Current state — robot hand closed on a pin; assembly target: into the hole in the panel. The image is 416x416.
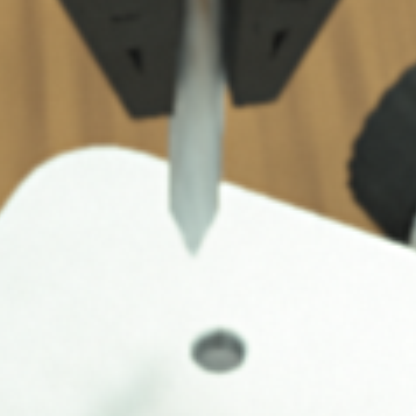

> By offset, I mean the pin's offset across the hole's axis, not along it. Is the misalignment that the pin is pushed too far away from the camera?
Yes
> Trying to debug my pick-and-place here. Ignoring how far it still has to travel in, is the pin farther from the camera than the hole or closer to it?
Farther
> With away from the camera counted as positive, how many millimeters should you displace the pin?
-5.0 mm
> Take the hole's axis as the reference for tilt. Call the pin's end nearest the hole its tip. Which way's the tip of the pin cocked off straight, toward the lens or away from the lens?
Away
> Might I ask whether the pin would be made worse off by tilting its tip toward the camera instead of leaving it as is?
No
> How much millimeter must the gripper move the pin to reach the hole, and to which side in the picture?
2.8 mm to the right
